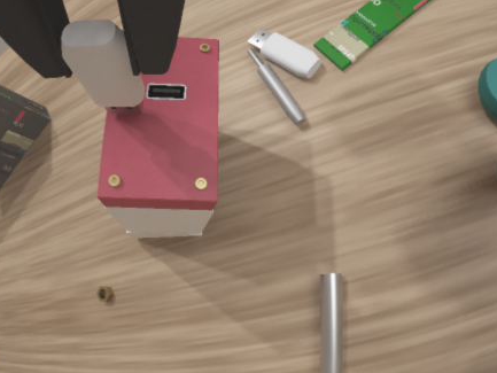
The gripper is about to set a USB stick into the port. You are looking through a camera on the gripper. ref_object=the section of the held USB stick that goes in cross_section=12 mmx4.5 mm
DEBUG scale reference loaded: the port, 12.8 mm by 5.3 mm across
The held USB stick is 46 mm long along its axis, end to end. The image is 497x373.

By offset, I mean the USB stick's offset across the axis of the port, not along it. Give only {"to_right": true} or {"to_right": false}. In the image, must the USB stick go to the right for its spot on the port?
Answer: {"to_right": true}
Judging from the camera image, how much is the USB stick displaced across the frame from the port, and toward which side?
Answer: 14.6 mm toward the left
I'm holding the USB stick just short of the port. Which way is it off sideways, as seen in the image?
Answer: Left.
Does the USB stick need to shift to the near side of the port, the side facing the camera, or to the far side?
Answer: far
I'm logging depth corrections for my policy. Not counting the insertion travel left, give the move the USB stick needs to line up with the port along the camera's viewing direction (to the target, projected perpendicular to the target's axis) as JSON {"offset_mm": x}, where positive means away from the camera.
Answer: {"offset_mm": 5.2}
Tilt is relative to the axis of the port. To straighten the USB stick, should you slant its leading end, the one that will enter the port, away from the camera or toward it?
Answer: toward
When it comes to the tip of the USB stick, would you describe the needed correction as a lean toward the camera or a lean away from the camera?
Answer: Toward
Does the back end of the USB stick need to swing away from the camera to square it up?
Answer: Yes
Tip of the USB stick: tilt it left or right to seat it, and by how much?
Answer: Left by 5°
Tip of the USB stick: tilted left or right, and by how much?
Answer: Right by 5°
